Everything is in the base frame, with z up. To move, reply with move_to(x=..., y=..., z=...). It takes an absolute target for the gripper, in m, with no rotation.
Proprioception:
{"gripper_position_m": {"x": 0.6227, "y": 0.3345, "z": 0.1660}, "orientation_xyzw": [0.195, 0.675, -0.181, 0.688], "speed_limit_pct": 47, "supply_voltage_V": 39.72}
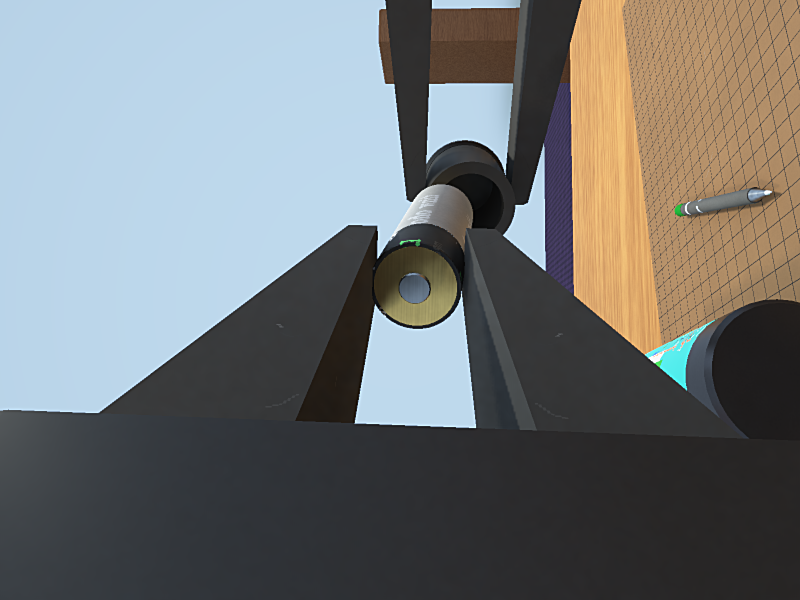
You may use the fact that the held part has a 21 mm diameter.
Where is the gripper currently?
{"x": 0.6227, "y": 0.3345, "z": 0.1660}
